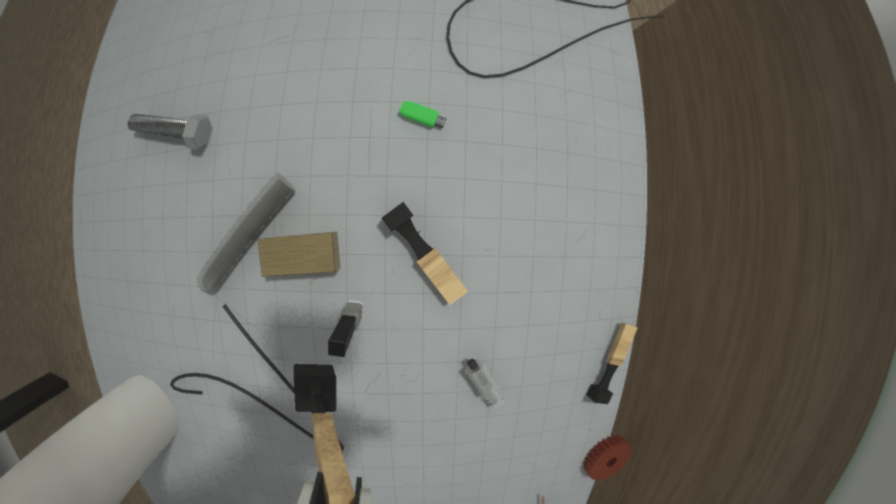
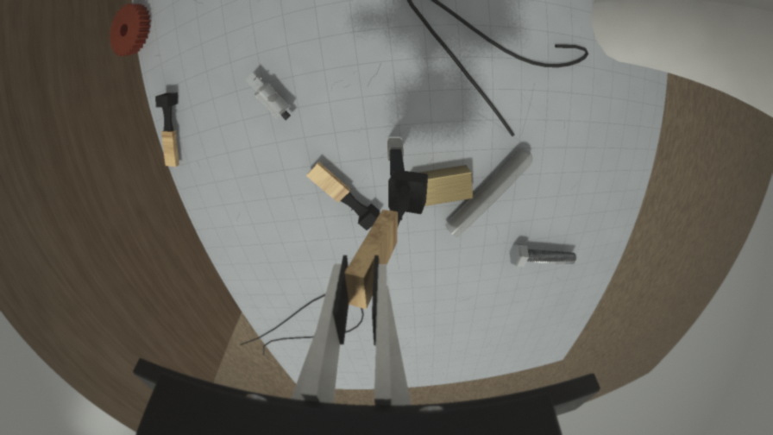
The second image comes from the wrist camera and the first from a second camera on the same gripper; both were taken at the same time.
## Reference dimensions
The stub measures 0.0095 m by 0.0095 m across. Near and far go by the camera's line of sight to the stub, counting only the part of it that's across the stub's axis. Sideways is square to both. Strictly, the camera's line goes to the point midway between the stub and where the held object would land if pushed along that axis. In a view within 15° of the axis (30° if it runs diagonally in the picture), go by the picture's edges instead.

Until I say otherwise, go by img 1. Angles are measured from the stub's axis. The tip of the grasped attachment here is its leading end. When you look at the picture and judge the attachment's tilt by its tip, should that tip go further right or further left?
The tip should go further right.
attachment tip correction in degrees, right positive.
15.6
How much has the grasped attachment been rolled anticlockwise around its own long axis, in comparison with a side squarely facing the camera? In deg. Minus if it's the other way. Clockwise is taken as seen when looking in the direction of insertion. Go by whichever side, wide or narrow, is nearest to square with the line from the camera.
-7.2
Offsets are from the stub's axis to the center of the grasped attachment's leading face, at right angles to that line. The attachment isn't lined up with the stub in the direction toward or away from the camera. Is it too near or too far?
Too far
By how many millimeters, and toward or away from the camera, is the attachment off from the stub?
8.5 mm away from the camera.
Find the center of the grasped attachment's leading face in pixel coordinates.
(313, 381)
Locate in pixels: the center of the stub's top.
(336, 349)
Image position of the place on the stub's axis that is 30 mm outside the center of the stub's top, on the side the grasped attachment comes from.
(324, 374)
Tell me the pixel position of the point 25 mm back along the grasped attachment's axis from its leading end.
(318, 410)
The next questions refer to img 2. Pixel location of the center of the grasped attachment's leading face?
(410, 186)
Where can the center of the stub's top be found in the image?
(397, 178)
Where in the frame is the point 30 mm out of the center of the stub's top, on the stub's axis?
(399, 199)
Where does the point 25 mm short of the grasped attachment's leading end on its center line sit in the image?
(398, 209)
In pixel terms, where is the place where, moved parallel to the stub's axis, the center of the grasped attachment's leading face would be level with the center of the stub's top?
(407, 168)
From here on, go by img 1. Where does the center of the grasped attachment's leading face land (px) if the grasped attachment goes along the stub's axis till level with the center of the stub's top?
(324, 358)
